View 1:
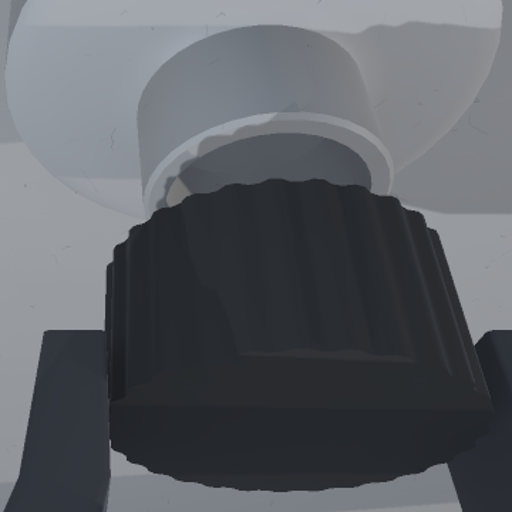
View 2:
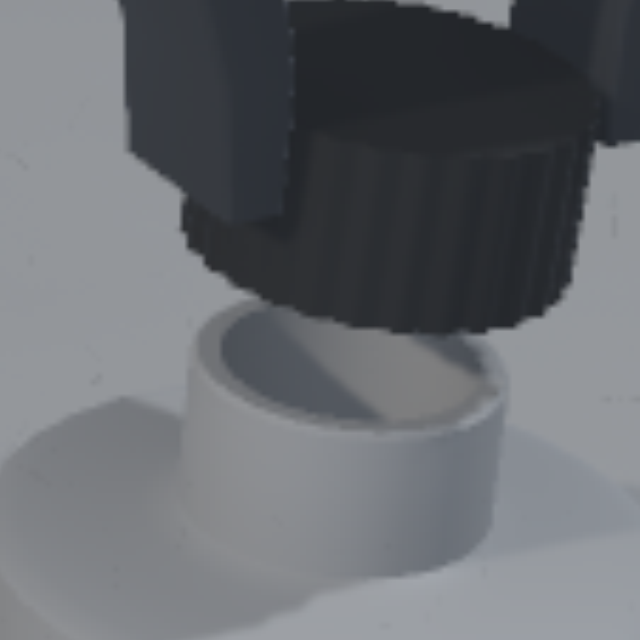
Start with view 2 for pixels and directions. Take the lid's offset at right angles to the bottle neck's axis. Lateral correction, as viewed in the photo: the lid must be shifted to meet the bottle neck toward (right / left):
Left
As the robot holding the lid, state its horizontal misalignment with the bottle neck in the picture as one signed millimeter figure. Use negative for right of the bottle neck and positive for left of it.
-1.3 mm
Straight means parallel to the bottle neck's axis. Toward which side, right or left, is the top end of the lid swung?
right
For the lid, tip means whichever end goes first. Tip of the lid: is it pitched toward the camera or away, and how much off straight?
Toward, 2°
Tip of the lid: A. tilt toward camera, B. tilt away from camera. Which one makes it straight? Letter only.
B
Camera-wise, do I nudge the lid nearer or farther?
nearer
